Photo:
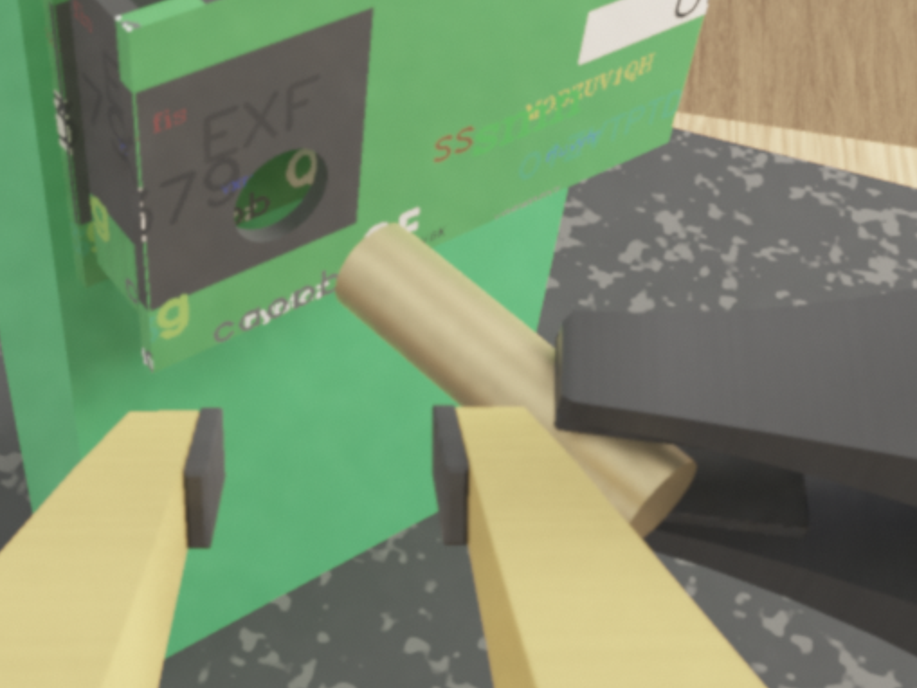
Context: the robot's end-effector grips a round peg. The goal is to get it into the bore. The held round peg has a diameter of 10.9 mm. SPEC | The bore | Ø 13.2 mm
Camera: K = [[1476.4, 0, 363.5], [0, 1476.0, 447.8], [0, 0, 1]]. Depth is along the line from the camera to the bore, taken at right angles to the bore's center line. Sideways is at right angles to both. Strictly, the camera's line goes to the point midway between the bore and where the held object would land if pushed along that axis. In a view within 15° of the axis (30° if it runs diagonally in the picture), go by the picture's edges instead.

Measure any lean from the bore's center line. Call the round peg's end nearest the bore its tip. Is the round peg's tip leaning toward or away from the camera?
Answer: It's leaning toward the camera.

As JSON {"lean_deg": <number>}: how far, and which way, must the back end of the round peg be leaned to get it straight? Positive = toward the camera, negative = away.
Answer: {"lean_deg": 6}

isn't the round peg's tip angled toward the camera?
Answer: yes

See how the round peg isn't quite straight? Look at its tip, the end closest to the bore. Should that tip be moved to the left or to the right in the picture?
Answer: Right

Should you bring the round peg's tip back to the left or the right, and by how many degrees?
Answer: The right, 6°

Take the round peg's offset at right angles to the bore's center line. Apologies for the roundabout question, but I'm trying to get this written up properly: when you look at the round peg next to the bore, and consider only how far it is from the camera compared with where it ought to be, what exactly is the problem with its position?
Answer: It's too close to the camera

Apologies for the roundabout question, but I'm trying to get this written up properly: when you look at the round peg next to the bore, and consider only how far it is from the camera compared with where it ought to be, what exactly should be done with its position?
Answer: Move it farther from the camera

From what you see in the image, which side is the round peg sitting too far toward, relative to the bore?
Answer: The right

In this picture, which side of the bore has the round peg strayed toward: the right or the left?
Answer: It has strayed toward the right.
